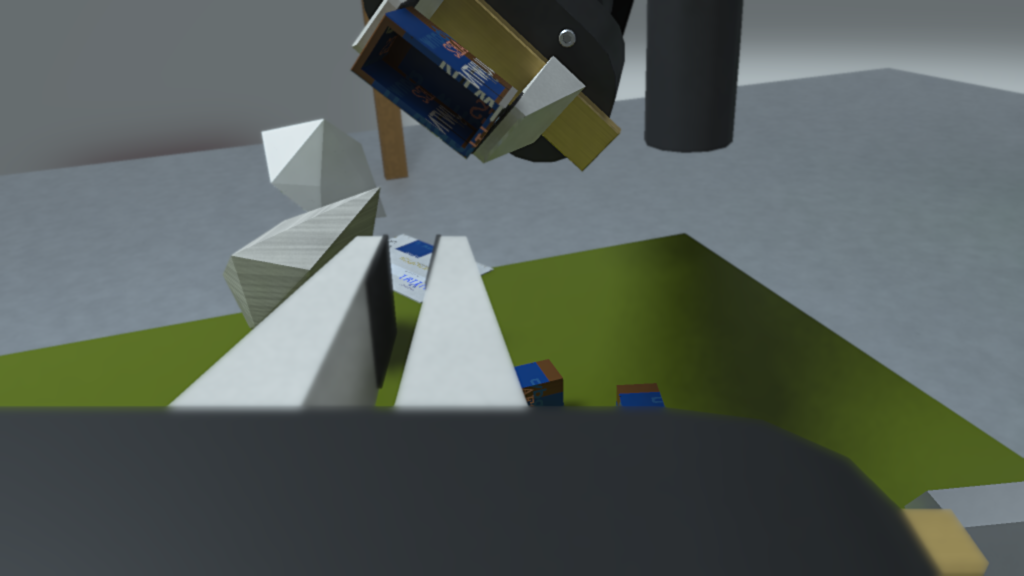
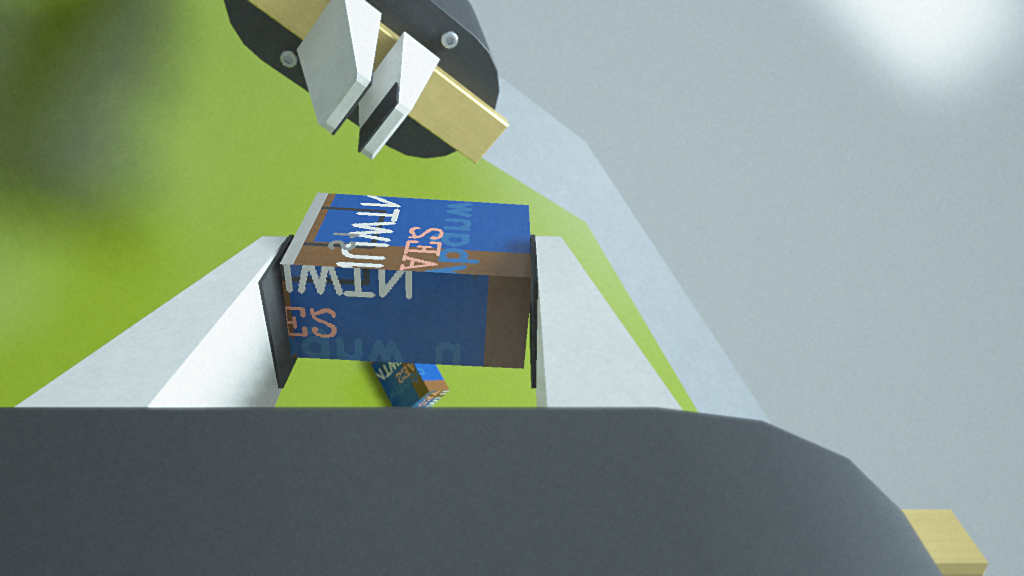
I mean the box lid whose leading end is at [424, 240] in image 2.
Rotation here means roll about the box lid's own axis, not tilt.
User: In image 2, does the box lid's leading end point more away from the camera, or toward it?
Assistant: Away
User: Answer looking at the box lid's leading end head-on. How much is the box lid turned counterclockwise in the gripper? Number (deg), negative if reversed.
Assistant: 4
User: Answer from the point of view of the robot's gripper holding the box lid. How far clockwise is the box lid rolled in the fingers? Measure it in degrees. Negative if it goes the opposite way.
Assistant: 4
